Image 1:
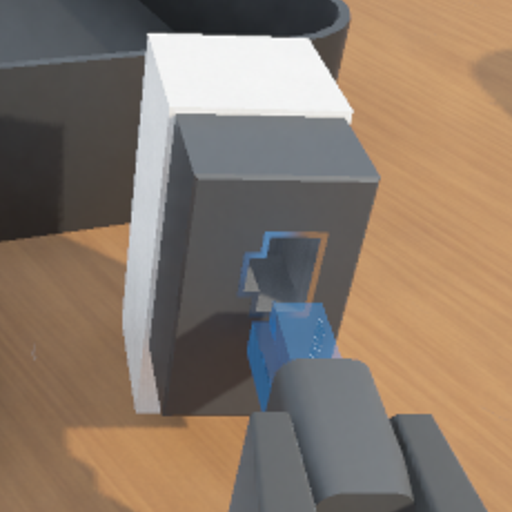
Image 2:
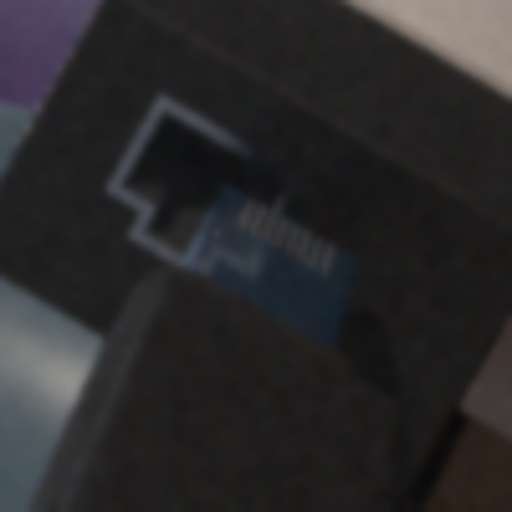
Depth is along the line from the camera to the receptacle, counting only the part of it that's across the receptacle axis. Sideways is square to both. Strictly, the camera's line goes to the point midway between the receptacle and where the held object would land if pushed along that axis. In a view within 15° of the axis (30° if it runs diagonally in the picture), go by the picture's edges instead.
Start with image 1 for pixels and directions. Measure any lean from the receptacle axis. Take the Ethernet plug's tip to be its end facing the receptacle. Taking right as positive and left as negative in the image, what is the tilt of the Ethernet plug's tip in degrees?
2°
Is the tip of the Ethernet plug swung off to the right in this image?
Yes.
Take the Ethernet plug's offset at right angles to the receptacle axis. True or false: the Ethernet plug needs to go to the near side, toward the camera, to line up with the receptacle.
True
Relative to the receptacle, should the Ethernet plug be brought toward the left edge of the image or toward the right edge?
It should be brought toward the right edge.
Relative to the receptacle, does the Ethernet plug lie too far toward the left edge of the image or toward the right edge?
It lies too far toward the left edge.
